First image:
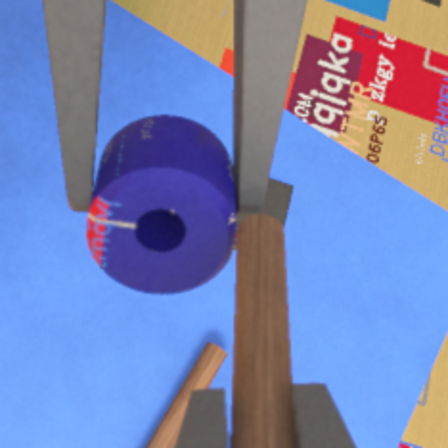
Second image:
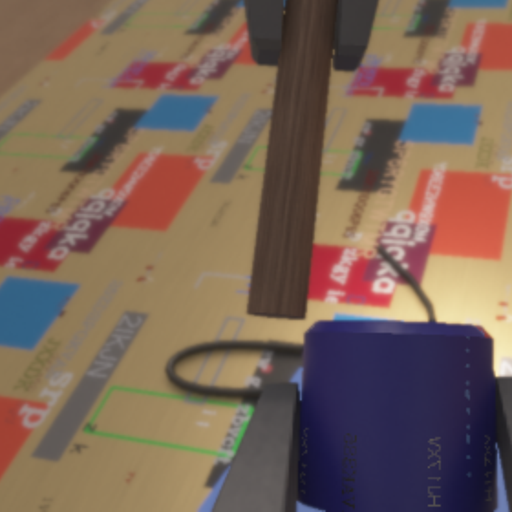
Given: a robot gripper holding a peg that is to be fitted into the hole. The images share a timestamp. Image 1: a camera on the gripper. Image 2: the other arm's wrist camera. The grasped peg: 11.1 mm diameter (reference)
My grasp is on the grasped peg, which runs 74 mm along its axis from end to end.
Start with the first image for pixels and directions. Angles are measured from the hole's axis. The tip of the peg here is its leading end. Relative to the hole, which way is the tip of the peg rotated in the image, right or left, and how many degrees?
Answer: Right, 3 degrees
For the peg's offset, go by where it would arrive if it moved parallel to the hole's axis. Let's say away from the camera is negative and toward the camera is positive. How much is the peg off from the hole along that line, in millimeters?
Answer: -1 mm
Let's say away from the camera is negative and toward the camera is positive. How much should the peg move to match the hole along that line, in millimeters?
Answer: +1 mm
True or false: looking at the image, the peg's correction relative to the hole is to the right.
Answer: False
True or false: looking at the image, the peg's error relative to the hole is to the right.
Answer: True
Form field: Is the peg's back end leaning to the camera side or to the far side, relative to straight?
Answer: The back end leans 2° to the far side.
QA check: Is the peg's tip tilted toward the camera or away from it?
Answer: The tip is tilted 2° toward the camera.
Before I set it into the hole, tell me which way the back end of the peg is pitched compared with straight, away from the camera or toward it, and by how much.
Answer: Away from the camera by 2°
